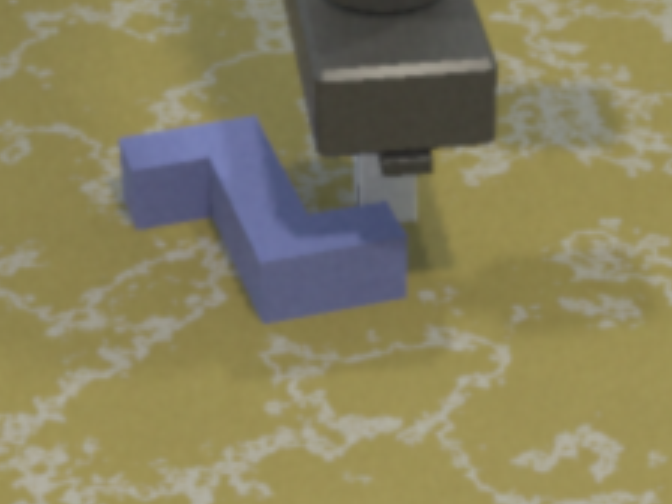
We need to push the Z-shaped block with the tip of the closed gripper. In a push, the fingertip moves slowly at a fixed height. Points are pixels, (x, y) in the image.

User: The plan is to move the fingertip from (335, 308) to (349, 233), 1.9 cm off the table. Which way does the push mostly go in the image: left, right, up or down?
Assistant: up

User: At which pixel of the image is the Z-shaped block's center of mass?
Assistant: (259, 215)

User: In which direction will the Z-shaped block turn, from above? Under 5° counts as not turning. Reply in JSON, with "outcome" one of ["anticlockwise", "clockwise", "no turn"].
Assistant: {"outcome": "anticlockwise"}
